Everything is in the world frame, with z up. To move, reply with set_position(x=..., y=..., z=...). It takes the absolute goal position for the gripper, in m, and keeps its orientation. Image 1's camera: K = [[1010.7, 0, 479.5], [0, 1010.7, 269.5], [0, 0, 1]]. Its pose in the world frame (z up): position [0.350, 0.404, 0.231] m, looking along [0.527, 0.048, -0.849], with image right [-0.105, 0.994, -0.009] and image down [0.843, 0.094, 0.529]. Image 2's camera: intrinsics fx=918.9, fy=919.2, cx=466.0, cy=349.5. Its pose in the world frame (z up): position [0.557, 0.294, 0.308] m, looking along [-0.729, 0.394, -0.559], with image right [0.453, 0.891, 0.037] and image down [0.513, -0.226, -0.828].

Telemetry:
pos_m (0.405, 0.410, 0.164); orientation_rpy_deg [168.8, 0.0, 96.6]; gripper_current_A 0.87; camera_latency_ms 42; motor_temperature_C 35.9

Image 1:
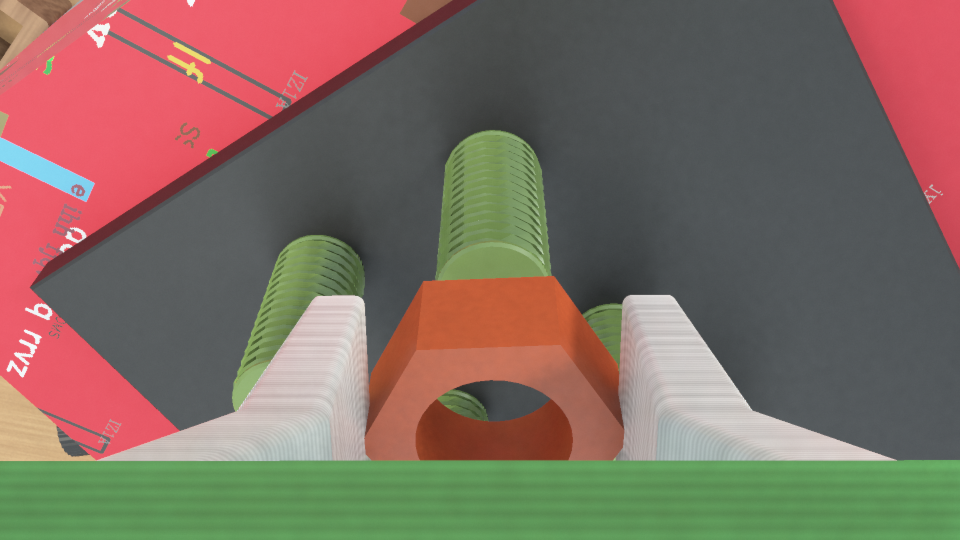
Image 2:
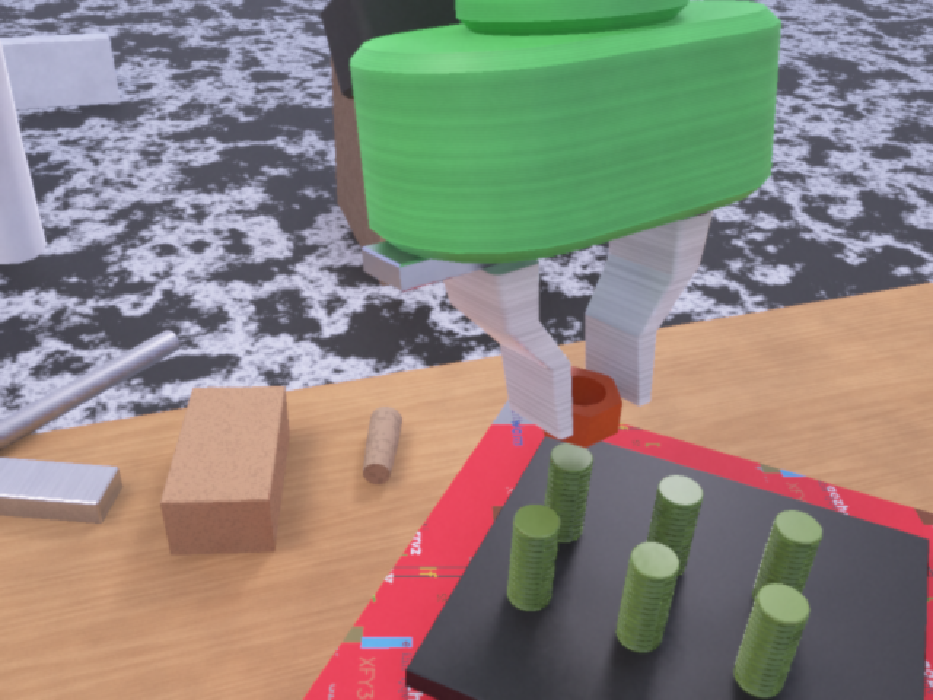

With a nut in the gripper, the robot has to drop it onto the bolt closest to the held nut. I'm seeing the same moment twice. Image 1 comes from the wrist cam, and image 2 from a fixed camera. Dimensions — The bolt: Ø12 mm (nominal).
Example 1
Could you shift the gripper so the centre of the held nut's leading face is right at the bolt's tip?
set_position(x=0.405, y=0.410, z=0.152)
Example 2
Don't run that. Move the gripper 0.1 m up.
set_position(x=0.405, y=0.410, z=0.264)
